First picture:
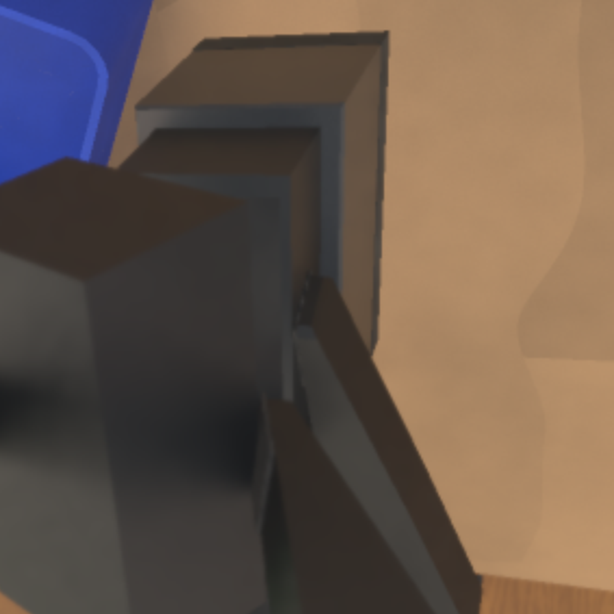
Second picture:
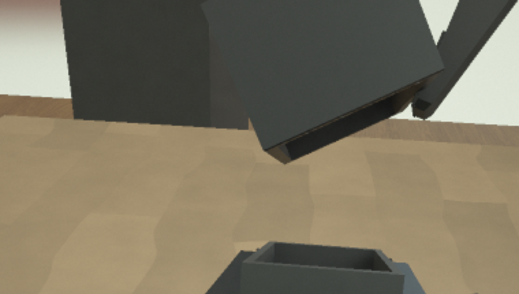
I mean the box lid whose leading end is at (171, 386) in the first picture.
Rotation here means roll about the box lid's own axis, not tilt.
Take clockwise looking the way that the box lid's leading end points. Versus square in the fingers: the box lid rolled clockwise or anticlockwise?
Anticlockwise

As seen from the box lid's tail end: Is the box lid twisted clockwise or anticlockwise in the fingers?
Anticlockwise
